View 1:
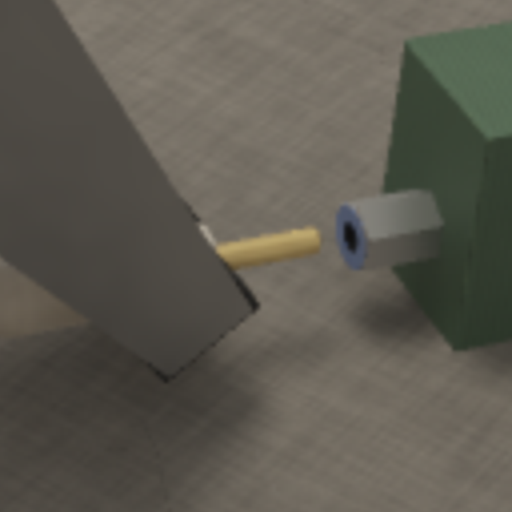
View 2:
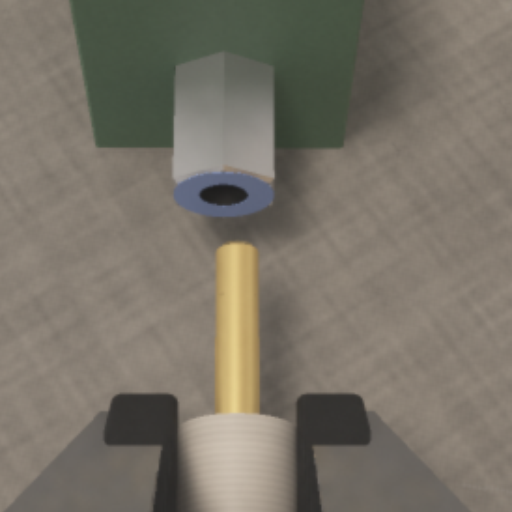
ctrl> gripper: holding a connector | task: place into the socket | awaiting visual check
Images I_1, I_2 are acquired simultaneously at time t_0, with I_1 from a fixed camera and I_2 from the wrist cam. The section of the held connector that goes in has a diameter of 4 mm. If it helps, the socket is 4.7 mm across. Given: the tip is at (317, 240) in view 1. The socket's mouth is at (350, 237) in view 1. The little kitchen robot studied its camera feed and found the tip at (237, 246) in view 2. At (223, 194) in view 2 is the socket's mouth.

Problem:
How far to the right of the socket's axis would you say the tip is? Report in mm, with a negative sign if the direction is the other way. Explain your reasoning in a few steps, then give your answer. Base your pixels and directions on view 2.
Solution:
Tip at (237, 246), socket at (223, 194)
Gap along the axis ≈ 6.2 mm
Pushed straight in, it lands at (237, 186)
Its miss has a component of 13.8 px right
Scale that way ≈ 10.45 px/mm
Offset = 13.8 / 10.45 = 1.3 mm
So: 1.3
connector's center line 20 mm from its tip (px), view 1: (193, 263)
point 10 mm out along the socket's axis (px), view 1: (289, 248)
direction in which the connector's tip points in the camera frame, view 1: [0.91, -0.13, 0.38]
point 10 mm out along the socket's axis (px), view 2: (222, 290)
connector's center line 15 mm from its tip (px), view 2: (237, 399)
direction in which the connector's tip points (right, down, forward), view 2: [0.00, -0.92, 0.40]
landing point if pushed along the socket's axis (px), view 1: (355, 232)
